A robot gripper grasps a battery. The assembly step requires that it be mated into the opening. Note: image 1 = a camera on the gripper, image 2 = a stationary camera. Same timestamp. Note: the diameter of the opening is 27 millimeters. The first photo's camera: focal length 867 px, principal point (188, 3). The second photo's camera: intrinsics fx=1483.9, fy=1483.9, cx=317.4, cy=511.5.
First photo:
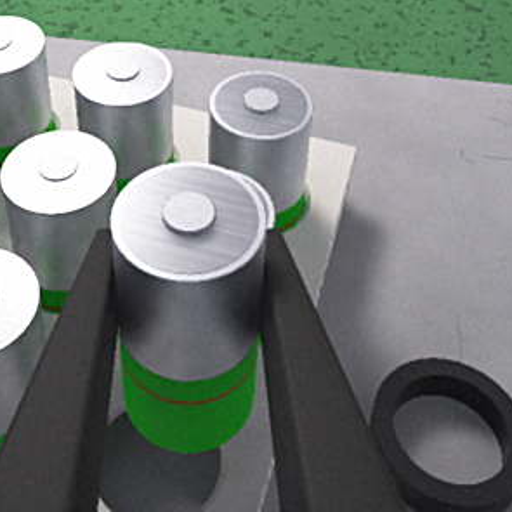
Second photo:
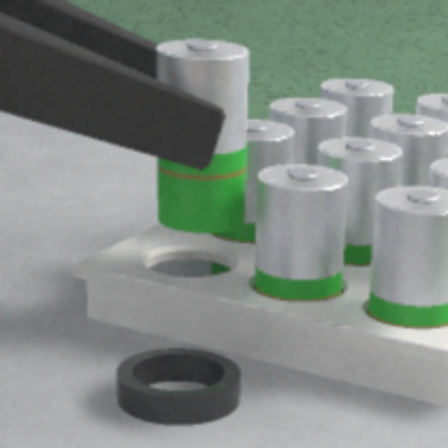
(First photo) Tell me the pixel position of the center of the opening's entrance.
(155, 453)

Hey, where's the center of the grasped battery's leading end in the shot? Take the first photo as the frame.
(188, 389)

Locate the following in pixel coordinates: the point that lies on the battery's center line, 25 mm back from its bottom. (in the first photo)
(188, 310)

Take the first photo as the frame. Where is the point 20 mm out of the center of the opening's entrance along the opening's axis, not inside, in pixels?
(153, 397)

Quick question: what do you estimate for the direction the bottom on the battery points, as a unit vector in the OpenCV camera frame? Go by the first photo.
[0.00, 0.83, 0.56]

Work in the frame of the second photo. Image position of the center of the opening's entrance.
(190, 260)

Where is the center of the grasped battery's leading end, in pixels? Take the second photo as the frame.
(201, 220)

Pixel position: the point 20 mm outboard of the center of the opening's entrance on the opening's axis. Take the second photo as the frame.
(190, 196)

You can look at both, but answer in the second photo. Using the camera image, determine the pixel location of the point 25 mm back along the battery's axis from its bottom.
(201, 136)

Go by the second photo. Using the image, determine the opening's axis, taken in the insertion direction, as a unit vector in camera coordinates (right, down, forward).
[-0.04, 0.88, 0.48]

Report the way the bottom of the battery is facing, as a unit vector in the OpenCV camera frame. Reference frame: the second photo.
[-0.04, 0.88, 0.48]

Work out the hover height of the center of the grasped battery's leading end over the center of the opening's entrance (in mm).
15.2

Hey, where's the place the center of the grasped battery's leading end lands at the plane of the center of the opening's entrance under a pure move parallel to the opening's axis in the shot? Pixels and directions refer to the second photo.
(200, 269)

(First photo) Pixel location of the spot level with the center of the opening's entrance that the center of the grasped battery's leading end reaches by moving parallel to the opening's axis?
(188, 431)

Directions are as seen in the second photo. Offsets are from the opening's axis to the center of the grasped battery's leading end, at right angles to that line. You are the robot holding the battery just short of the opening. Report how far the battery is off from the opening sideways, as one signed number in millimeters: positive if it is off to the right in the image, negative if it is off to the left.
+3.2 mm

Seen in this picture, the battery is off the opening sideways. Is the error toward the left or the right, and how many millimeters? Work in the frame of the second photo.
Toward the right, 3.2 mm

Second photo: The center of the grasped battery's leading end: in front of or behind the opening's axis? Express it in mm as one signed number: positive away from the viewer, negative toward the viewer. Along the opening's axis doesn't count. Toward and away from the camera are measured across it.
-7.6

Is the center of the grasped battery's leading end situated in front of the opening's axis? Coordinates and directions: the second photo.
yes
